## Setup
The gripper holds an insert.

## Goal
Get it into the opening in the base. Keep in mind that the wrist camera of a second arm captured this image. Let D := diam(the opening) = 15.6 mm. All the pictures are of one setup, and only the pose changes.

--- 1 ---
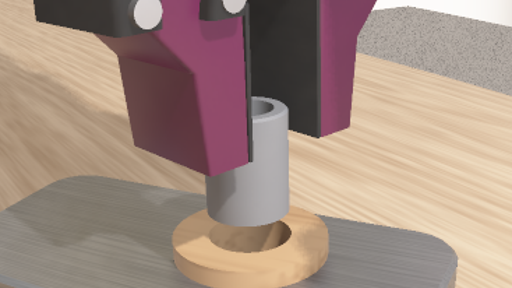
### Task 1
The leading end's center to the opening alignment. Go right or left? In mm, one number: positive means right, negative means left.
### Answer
0
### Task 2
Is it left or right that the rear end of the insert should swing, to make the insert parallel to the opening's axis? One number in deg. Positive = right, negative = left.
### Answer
0
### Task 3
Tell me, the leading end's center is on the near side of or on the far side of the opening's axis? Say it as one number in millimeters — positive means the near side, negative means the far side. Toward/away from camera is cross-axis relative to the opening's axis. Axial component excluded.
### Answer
0
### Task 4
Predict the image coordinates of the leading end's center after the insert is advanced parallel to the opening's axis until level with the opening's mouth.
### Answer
[249, 233]
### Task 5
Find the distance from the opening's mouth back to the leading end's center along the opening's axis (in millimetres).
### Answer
5 mm

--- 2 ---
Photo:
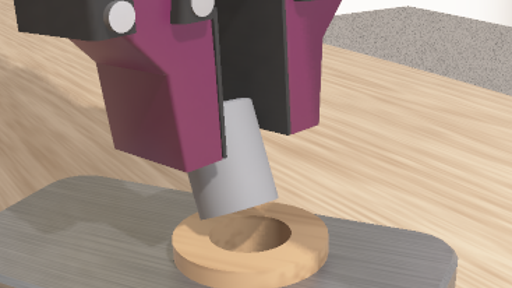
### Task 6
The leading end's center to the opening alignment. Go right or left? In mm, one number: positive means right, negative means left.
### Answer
2
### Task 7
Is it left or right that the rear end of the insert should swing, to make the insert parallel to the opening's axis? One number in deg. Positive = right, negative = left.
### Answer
13
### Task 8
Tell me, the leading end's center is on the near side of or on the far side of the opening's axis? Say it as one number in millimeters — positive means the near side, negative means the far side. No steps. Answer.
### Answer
-1
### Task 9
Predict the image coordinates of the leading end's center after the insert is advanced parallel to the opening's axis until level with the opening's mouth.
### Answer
[240, 230]
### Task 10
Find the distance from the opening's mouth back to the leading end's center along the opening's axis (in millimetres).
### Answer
5 mm

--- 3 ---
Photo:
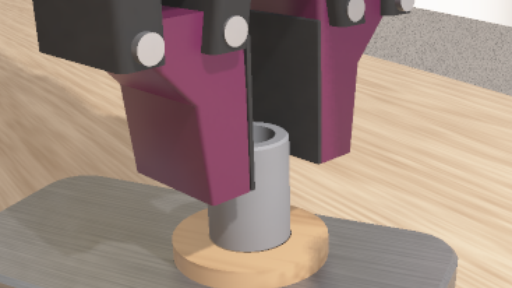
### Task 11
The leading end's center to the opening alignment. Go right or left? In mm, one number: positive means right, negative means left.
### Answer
0
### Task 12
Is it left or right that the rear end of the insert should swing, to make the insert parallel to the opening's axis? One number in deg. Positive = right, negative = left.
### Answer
0
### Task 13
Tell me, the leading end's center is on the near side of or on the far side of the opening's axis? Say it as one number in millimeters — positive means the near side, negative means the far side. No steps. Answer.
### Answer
0
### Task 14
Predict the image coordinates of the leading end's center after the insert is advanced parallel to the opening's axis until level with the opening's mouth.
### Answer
[250, 233]
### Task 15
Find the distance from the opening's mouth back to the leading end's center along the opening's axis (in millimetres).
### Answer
0 mm

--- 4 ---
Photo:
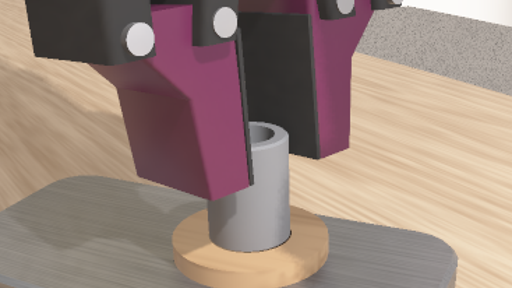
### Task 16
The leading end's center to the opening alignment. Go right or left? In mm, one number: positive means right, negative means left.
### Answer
0
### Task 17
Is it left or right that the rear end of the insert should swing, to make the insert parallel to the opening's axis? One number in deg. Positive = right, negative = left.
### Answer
0
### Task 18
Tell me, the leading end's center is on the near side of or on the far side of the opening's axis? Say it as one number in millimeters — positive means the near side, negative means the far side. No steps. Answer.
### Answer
0
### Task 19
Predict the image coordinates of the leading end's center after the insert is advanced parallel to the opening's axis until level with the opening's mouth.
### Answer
[249, 233]
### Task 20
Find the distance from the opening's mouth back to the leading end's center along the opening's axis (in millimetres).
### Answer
0 mm

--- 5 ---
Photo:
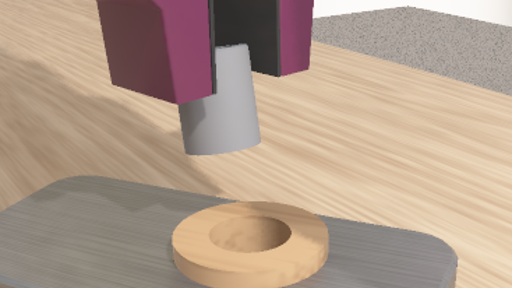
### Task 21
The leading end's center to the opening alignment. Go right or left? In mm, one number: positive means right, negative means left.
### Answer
4
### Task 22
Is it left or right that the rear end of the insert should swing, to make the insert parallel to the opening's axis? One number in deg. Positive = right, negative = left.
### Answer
6
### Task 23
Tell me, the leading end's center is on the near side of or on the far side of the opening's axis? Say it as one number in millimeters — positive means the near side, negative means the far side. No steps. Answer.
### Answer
-14
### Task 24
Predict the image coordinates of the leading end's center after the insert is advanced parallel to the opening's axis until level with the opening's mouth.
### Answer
[226, 204]
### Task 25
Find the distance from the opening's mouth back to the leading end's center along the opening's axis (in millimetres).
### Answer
13 mm

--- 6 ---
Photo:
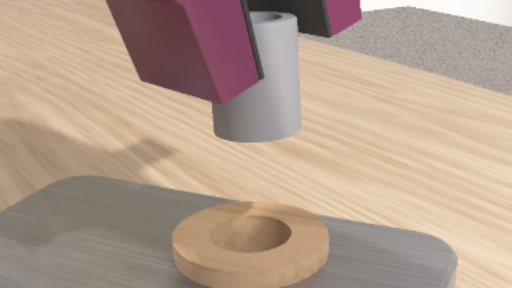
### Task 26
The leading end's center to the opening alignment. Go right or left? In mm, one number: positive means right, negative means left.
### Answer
-2
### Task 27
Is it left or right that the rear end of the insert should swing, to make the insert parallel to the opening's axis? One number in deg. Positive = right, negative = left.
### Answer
1
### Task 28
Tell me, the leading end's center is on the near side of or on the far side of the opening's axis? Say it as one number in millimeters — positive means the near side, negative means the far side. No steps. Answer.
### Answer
3
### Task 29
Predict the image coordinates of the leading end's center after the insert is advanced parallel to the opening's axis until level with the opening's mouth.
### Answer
[261, 238]
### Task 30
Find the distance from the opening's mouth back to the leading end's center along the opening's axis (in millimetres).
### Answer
21 mm

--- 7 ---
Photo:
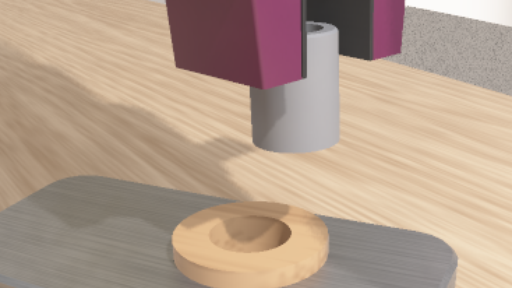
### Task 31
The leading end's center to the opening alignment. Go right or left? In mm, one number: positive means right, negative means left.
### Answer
-9
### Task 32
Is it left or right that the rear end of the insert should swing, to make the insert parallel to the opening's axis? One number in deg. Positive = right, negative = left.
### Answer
1
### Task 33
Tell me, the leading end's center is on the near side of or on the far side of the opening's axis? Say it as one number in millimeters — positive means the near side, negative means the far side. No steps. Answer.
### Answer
3
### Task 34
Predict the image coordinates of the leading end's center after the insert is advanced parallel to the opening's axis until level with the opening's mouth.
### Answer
[297, 239]
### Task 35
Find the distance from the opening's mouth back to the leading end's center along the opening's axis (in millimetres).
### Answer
20 mm

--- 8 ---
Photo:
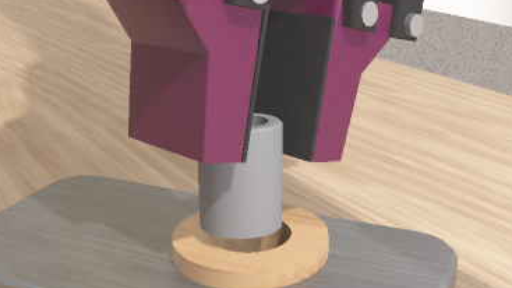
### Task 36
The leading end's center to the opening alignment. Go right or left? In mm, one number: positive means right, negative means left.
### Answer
2
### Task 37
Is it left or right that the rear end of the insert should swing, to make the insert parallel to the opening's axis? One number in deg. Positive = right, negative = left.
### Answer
-2
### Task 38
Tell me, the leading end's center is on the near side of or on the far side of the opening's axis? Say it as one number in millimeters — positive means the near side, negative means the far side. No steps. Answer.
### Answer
1
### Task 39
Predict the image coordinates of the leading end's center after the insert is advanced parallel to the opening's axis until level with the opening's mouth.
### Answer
[241, 235]
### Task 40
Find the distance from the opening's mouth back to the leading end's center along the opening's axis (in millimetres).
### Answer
2 mm
